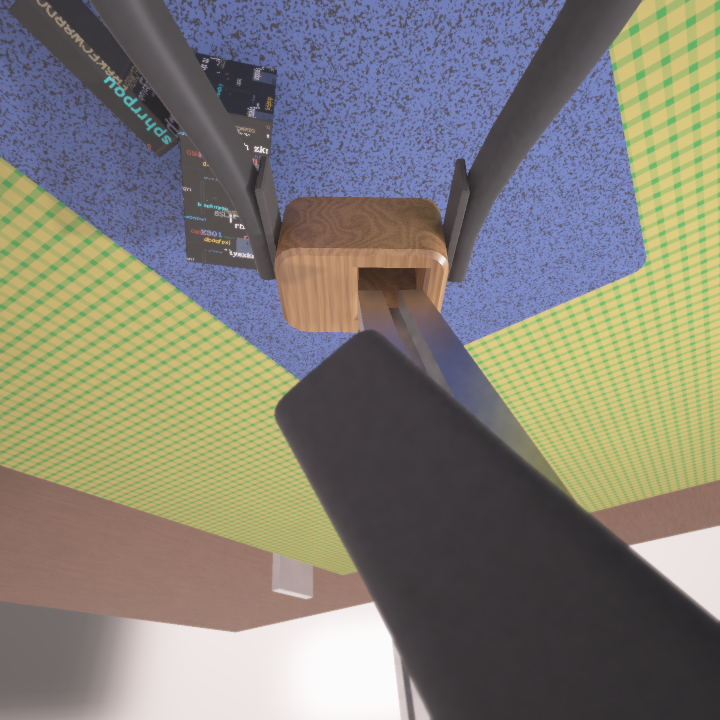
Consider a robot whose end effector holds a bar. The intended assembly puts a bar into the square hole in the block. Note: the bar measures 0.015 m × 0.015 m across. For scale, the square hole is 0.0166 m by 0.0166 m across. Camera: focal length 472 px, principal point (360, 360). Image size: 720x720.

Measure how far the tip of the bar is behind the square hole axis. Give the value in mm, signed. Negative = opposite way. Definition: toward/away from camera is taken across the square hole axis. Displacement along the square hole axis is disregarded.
-3.0
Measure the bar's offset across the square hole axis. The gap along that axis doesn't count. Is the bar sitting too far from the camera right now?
No
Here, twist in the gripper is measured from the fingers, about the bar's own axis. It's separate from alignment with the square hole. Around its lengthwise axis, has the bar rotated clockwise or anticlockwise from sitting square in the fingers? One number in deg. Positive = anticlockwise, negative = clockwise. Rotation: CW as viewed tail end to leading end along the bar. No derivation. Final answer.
-31
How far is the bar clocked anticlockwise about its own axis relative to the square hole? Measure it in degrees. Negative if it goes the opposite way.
0
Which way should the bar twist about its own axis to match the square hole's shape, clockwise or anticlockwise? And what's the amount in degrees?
0 degrees
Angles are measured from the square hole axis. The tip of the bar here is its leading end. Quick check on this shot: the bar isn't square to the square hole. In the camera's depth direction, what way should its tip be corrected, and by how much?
Toward the camera, 30°
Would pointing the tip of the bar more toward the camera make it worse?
No
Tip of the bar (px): (389, 321)
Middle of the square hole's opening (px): (389, 295)
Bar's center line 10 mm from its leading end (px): (394, 335)
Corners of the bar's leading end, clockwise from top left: (357, 290), (422, 289), (420, 350), (358, 352)
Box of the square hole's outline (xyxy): [357, 270, 426, 318]
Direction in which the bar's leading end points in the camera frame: [-0.04, -0.37, 0.93]
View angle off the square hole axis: 45 degrees
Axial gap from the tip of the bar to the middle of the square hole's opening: 11.6 mm
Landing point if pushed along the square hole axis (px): (388, 287)
